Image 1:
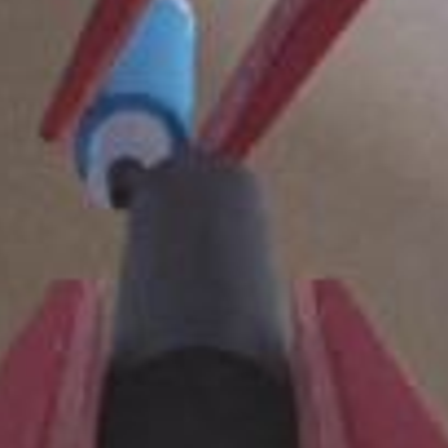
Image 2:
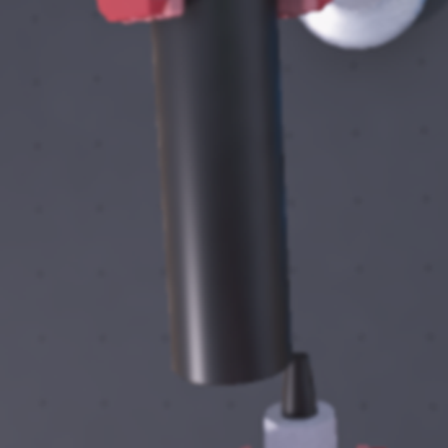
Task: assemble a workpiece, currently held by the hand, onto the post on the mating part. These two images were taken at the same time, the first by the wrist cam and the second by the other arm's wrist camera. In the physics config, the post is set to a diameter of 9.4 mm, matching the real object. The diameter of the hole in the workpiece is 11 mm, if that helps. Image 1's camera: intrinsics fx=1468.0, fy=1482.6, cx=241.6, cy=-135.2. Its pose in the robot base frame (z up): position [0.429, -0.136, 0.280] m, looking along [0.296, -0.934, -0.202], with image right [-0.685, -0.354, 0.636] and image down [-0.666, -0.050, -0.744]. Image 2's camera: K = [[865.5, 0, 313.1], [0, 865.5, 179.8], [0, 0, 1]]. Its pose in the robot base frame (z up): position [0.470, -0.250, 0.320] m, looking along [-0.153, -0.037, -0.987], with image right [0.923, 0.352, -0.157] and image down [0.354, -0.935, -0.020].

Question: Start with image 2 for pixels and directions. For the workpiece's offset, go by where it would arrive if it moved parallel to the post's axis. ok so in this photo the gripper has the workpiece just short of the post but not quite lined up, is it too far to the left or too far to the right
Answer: too far to the left

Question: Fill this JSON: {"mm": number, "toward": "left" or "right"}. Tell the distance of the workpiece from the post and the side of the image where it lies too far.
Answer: {"mm": 7.7, "toward": "left"}

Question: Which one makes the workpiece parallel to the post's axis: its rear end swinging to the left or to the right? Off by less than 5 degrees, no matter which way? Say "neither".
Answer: neither

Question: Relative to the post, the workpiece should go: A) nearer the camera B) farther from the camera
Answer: B

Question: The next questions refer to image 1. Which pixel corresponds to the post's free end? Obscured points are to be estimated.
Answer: [122, 197]

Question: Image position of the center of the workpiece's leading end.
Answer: [197, 215]

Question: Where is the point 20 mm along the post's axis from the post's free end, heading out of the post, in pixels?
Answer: [111, 263]

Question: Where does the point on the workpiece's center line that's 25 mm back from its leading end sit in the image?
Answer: [197, 304]

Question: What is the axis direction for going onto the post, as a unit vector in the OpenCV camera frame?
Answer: [-0.03, -0.07, 1.00]

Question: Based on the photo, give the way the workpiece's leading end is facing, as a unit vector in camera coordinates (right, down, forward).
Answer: [-0.03, -0.07, 1.00]

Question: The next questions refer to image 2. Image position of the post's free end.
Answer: [297, 355]

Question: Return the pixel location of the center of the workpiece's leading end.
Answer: [232, 363]

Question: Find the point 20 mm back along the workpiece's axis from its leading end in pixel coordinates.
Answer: [224, 196]

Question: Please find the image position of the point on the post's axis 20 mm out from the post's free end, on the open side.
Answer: [290, 192]

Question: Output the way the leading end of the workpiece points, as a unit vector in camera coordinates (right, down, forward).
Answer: [0.04, 0.99, 0.15]

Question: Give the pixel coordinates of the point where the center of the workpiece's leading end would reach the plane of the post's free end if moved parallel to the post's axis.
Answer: [233, 365]

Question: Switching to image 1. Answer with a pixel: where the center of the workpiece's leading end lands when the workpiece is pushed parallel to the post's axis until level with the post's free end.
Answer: [197, 214]
